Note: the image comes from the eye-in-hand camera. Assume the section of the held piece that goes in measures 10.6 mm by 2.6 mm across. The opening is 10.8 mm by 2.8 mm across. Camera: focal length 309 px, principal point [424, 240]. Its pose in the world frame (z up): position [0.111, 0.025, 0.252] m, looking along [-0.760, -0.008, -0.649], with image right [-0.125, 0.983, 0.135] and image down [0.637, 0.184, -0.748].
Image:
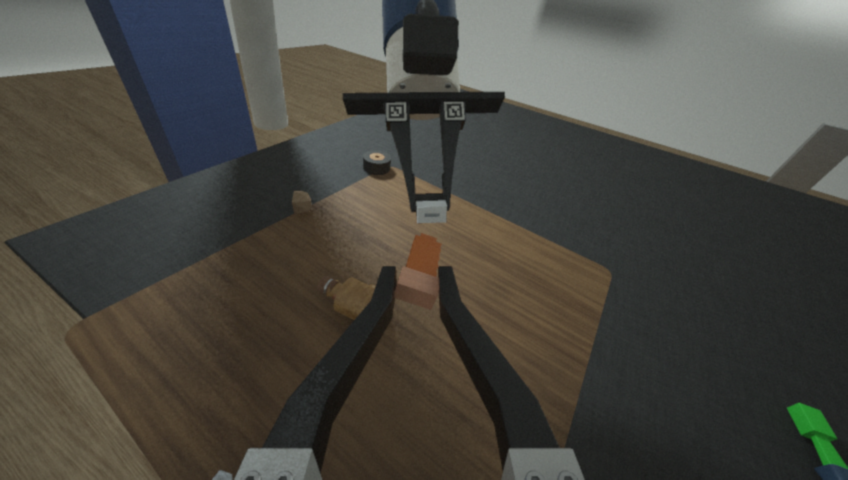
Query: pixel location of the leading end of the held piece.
[428, 236]
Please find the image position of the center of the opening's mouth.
[431, 215]
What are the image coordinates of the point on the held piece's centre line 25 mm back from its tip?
[422, 261]
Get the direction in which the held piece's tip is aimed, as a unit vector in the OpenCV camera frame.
[0.14, -0.56, 0.82]
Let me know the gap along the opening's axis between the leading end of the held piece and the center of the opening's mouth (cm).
2.75
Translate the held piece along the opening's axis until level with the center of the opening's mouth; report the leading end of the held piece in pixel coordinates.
[425, 215]
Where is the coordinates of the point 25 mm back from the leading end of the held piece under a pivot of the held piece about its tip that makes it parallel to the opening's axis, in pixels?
[432, 261]
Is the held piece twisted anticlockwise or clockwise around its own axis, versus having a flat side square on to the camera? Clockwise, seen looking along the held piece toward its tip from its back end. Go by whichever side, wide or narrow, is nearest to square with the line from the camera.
Clockwise
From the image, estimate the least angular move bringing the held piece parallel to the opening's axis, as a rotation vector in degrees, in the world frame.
[-1, -2, 12]
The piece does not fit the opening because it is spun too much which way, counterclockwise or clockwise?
clockwise
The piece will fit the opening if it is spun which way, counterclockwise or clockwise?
counterclockwise
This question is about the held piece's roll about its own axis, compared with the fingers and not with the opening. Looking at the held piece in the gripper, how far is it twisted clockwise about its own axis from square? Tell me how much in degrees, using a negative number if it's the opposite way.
18
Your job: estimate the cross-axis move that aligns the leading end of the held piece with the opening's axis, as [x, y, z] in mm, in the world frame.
[-1.0, 4.7, 0.7]
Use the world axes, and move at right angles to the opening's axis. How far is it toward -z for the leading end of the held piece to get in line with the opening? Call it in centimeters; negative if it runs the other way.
-0.07
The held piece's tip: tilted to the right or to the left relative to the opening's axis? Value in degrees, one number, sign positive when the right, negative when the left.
12
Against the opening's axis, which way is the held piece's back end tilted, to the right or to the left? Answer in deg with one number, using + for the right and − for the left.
-12
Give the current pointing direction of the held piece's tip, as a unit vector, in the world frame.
[-1.00, 0.03, -0.09]
